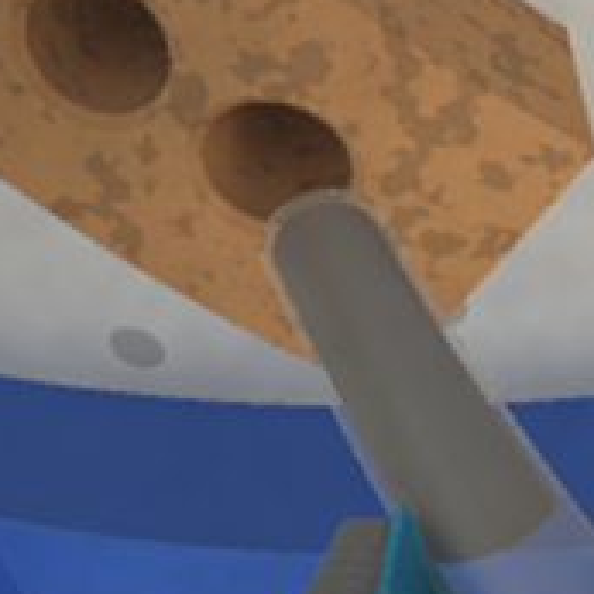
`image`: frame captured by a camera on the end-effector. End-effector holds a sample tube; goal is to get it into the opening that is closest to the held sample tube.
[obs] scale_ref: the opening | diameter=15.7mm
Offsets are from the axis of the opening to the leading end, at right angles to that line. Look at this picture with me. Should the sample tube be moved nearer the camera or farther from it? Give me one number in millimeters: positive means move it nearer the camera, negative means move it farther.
-3 mm
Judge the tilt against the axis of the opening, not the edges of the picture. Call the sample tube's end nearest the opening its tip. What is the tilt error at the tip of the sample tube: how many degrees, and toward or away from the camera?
5.2° toward the camera
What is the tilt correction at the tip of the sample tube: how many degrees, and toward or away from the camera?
5.2° away from the camera
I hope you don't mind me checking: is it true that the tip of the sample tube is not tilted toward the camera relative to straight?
No
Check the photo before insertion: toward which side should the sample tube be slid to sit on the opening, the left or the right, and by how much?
The left, 5 mm
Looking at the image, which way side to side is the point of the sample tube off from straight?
Left
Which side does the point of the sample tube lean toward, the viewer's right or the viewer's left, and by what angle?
The viewer's left, 26.6°
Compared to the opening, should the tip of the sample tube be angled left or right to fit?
Right.
